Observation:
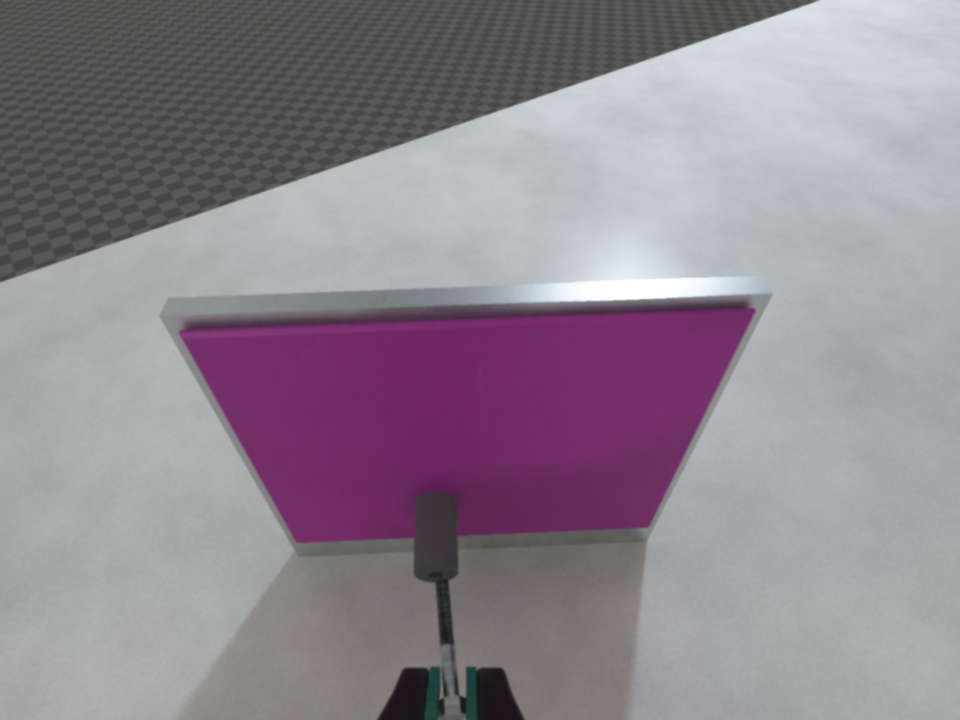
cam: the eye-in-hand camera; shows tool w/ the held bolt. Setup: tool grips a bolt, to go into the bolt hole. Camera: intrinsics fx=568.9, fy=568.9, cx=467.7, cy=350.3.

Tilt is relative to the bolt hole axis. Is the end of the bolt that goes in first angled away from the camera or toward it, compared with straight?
away
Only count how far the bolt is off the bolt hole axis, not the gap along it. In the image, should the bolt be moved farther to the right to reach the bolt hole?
No
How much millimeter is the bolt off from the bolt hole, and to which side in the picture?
1 mm to the right
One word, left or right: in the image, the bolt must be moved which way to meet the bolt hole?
left
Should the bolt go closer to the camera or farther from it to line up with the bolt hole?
Closer
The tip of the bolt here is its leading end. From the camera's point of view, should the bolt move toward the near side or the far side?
Toward the near side.
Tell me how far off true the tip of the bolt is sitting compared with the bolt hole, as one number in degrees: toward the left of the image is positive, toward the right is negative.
4°
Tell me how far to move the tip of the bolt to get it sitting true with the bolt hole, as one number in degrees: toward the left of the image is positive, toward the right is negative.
-4°
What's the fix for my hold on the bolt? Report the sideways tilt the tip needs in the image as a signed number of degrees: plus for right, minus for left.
4°
